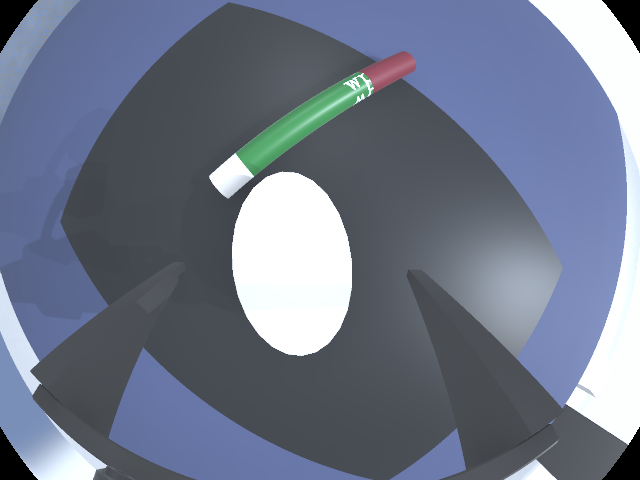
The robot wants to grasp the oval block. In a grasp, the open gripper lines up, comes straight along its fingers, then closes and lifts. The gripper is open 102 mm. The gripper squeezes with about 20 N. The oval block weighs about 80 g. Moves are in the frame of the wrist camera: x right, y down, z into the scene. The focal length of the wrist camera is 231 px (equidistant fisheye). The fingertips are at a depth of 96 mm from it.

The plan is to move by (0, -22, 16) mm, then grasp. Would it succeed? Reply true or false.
true

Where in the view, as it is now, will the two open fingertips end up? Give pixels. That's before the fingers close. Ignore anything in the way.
(200, 221) and (396, 225)
